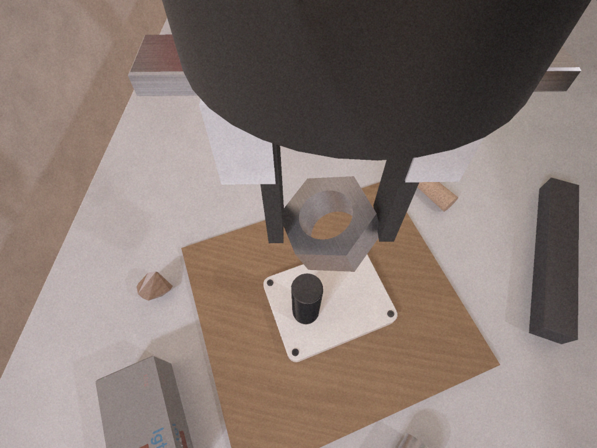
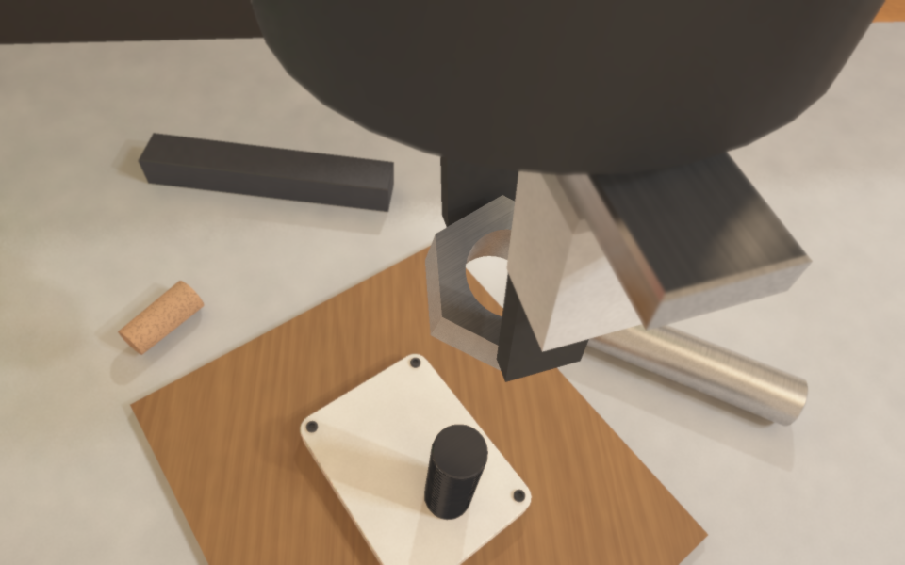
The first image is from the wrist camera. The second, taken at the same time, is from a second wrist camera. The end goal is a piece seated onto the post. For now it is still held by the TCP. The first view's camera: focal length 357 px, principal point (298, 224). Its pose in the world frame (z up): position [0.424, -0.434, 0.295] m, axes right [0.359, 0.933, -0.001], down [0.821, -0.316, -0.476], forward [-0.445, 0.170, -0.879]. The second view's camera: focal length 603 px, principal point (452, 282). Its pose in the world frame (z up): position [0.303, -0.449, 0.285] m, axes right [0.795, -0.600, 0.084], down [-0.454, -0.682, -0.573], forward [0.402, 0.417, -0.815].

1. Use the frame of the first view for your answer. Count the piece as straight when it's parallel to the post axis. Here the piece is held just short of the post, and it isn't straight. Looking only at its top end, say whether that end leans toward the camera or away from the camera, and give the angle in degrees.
Toward the camera, 3°
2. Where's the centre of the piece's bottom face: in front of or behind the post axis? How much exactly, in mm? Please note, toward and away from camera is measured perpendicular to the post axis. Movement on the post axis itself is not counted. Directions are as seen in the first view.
In front, 2 mm
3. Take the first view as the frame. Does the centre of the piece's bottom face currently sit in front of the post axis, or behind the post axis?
In front
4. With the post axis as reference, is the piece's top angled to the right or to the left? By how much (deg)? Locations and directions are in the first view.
Left, 17 degrees
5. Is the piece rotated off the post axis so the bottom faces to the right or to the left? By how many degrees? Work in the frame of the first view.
Right, 17 degrees
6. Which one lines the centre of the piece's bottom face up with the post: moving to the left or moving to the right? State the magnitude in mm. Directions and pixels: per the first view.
Left, 10 mm
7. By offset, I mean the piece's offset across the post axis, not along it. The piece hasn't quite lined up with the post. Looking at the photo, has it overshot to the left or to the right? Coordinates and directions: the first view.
It has overshot to the right.
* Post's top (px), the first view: (307, 287)
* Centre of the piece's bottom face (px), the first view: (335, 233)
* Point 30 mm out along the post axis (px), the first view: (308, 270)
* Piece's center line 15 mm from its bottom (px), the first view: (326, 216)
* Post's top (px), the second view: (460, 450)
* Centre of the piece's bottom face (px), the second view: (493, 295)
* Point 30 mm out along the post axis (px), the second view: (469, 415)
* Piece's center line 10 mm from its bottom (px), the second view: (503, 282)
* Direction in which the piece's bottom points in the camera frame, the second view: [-0.18, 0.31, 0.93]
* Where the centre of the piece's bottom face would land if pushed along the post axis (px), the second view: (461, 421)
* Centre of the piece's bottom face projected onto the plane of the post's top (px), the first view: (323, 293)
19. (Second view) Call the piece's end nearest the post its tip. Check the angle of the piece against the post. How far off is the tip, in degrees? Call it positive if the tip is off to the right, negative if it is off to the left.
-9°
